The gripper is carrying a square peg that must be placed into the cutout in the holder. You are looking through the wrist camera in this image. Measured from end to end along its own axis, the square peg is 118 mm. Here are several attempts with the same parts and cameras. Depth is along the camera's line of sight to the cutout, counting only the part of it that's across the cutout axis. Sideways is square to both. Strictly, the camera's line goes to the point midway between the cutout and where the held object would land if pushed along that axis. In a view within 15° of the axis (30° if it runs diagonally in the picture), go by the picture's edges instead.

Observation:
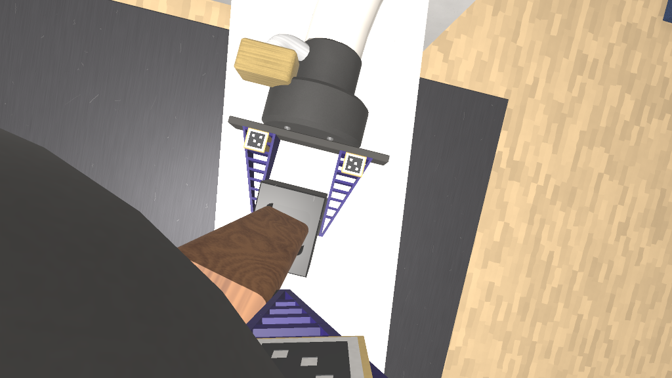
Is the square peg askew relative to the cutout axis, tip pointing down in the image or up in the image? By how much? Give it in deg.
Down, 1°
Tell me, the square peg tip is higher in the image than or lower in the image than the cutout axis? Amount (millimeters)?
Higher, 0.2 mm
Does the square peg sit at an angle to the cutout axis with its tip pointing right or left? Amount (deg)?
0°
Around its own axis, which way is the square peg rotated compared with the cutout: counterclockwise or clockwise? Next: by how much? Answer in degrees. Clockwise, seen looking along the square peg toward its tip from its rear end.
Clockwise, 13°
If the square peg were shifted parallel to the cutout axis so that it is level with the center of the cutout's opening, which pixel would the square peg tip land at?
(284, 229)

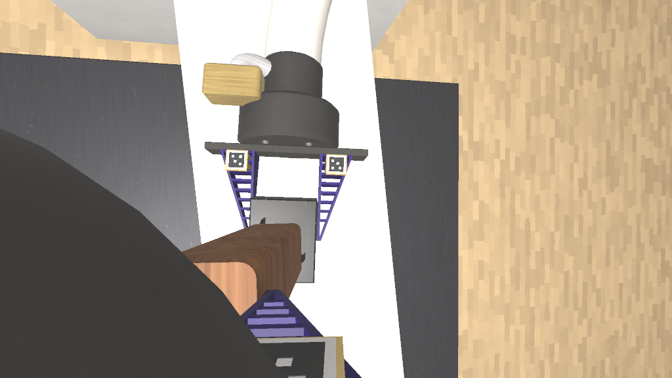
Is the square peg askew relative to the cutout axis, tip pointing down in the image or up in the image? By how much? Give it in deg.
Down, 2°
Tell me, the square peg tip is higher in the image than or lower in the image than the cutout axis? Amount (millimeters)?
Lower, 0.5 mm
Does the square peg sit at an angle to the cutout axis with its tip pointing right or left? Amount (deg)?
Right, 4°
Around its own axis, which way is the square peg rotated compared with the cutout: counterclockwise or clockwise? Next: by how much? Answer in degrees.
Counterclockwise, 3°
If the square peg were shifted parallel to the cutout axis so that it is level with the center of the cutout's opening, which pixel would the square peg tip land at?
(279, 241)

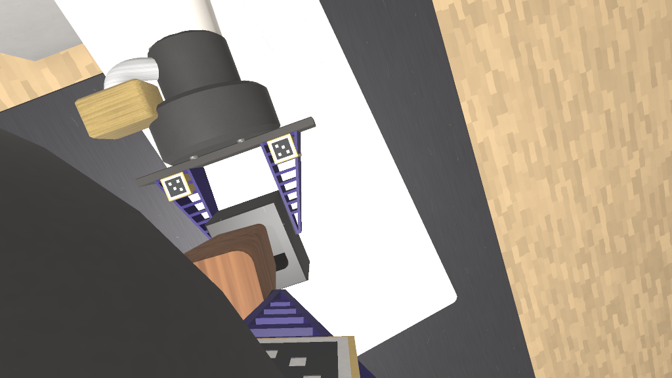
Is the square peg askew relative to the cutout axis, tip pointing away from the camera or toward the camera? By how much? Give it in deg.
Away, 19°
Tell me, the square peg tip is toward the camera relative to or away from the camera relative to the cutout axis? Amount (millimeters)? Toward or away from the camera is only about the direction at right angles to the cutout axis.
Toward, 1.2 mm
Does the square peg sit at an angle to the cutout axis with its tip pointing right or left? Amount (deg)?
0°
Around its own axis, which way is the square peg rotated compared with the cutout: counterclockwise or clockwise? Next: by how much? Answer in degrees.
Clockwise, 6°
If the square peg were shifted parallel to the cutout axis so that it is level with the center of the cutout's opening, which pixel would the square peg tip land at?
(248, 247)

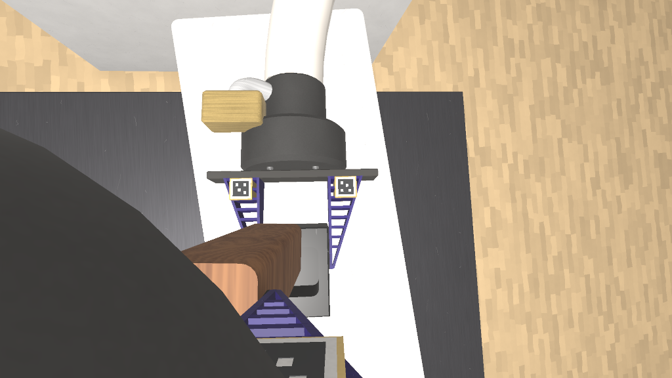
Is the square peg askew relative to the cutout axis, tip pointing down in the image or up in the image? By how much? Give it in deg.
0°
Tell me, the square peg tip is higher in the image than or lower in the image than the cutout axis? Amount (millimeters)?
Higher, 18.3 mm
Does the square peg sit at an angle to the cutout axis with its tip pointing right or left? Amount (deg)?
Right, 3°
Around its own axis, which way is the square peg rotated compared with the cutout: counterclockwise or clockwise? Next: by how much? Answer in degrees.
Clockwise, 2°
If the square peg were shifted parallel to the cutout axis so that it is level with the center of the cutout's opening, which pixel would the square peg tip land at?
(277, 246)

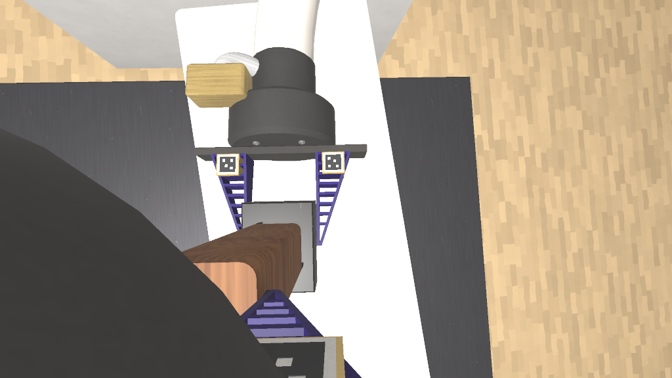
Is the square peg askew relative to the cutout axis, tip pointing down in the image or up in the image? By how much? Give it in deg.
0°
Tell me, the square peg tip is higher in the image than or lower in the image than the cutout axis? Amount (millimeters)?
0.0 mm
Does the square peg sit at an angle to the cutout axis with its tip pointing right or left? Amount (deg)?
0°
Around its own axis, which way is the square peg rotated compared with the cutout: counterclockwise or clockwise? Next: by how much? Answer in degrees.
0°
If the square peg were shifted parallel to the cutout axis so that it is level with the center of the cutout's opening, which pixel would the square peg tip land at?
(278, 246)

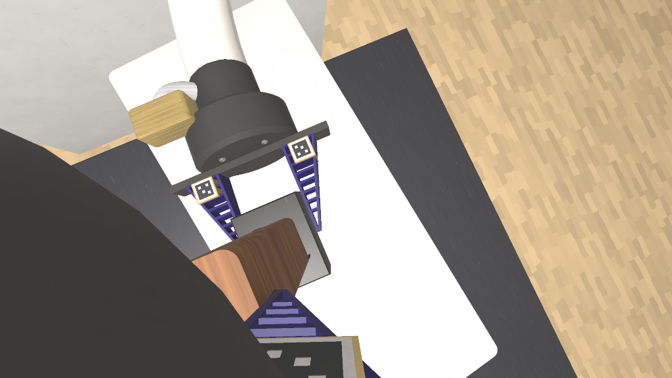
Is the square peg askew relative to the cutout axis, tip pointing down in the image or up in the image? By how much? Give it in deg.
0°
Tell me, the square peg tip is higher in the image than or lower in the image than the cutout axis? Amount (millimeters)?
Lower, 0.1 mm
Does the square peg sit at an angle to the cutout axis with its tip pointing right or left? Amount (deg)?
0°
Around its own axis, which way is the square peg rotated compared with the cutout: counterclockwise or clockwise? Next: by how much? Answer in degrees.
0°
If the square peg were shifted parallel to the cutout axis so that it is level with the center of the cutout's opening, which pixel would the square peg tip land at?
(280, 246)

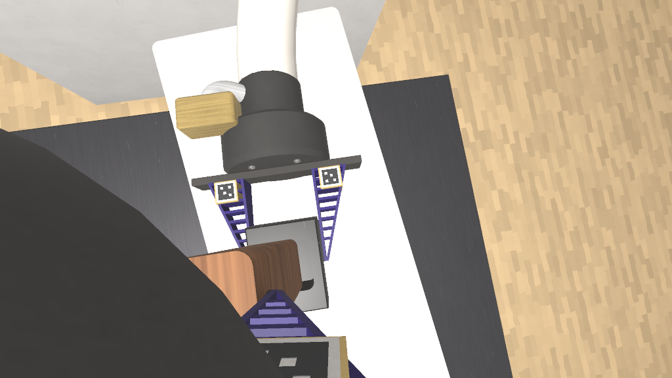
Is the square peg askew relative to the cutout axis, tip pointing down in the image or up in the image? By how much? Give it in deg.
Down, 5°
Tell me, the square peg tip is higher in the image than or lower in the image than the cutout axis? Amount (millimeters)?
Higher, 2.1 mm
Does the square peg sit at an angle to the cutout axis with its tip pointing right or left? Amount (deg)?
Right, 1°
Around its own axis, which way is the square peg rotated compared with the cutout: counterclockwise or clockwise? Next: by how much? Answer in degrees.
0°
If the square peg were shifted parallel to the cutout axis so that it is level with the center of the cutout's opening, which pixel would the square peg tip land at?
(276, 264)

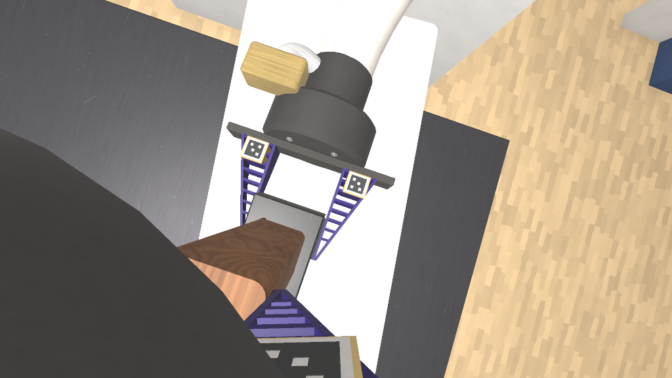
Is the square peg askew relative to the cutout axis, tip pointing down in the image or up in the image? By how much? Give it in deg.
0°
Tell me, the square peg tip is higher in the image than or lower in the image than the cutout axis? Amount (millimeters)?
Lower, 0.1 mm
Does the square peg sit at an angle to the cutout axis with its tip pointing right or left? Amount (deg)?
0°
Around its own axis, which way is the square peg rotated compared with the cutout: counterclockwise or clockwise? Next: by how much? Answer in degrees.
0°
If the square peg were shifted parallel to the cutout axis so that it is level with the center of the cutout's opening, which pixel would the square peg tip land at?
(274, 248)
